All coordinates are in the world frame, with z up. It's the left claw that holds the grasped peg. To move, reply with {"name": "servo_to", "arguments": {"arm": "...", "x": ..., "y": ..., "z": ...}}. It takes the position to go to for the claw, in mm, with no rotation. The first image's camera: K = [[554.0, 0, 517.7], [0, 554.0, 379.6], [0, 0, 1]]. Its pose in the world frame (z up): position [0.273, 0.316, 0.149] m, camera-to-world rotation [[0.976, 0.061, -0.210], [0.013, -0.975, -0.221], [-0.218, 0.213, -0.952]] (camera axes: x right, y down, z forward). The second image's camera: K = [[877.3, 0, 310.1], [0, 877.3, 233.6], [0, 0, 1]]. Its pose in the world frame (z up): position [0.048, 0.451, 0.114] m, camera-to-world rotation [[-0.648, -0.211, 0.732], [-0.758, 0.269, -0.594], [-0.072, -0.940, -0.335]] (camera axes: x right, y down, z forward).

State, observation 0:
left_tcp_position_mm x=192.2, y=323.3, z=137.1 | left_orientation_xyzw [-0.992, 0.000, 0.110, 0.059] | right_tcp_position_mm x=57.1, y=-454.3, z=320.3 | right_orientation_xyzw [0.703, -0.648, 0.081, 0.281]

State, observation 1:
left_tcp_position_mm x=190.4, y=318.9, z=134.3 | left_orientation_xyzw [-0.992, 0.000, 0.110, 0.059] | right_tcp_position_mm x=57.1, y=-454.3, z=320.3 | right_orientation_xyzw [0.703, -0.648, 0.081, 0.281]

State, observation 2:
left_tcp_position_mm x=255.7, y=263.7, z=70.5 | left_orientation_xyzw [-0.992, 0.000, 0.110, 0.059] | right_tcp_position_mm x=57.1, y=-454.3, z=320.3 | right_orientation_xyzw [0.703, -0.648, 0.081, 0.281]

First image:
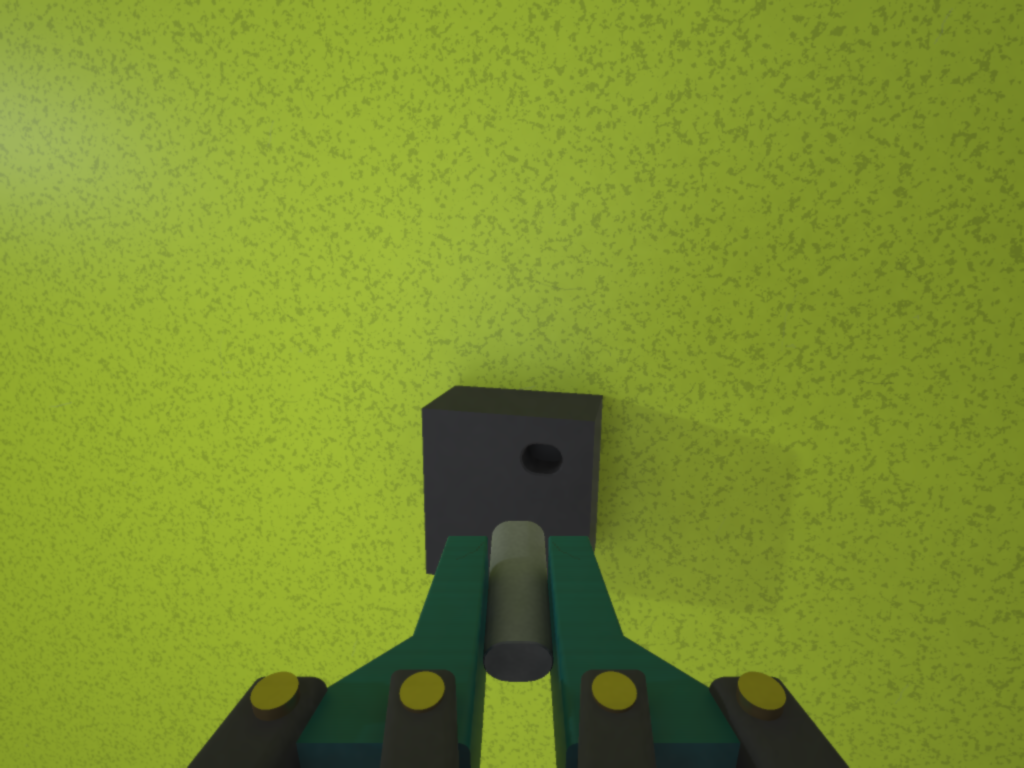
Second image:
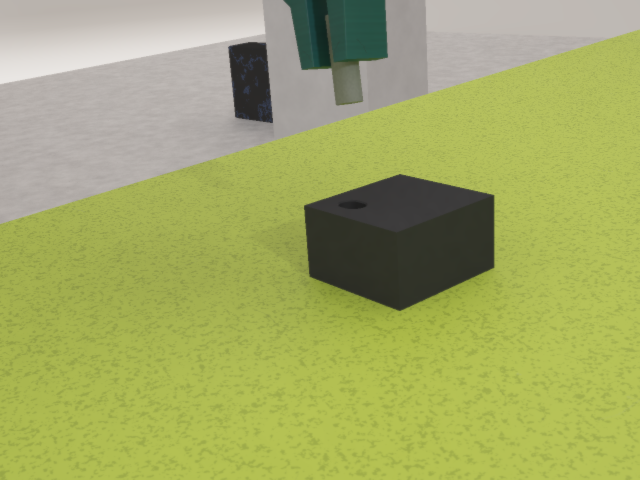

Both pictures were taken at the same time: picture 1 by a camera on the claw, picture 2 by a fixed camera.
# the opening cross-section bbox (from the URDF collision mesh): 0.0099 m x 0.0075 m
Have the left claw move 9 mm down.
{"name": "servo_to", "arguments": {"arm": "left", "x": 255.7, "y": 263.7, "z": 61.5}}

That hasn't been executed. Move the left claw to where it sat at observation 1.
{"name": "servo_to", "arguments": {"arm": "left", "x": 190.4, "y": 318.9, "z": 134.3}}

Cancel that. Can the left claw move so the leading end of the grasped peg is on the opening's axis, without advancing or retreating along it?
{"name": "servo_to", "arguments": {"arm": "left", "x": 254.1, "y": 266.5, "z": 70.5}}
